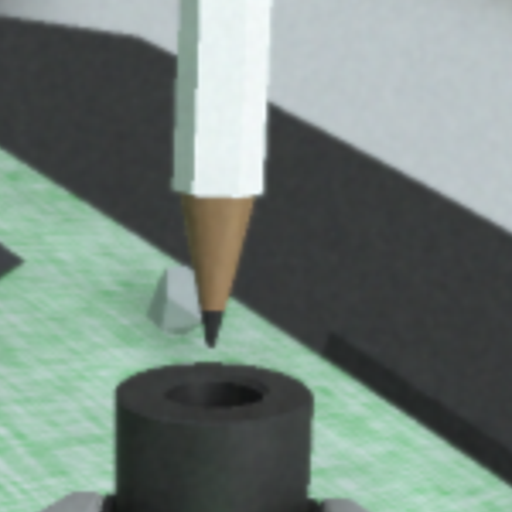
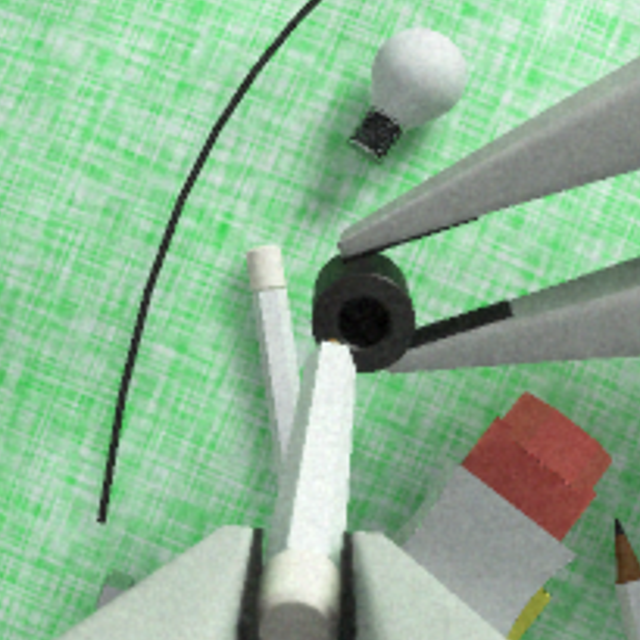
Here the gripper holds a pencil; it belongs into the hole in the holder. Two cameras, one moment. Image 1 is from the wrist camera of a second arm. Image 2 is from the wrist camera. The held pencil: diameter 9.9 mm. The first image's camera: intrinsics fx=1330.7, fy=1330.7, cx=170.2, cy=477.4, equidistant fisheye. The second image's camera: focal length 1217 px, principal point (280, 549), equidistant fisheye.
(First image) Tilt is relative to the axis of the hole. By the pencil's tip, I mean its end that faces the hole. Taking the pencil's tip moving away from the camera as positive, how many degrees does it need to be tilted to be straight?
2°
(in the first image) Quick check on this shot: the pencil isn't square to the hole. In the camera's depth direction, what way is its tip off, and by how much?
Toward the camera, 2°
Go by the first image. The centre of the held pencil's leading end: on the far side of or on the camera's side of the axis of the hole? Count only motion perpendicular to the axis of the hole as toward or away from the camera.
Far side
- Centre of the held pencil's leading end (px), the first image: (210, 346)
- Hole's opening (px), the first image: (214, 389)
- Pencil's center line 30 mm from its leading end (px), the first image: (221, 82)
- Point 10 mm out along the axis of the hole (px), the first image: (215, 301)
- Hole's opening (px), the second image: (363, 324)
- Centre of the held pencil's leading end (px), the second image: (333, 340)
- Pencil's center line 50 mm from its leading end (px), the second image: (323, 415)
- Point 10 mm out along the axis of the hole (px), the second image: (365, 336)
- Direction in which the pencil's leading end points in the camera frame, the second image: [0.07, -0.42, 0.91]
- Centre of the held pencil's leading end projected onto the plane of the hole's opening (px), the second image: (333, 336)
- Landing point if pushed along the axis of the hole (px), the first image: (210, 371)
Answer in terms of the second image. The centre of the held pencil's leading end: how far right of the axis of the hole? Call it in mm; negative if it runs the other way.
-6
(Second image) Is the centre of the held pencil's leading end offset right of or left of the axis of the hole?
Left
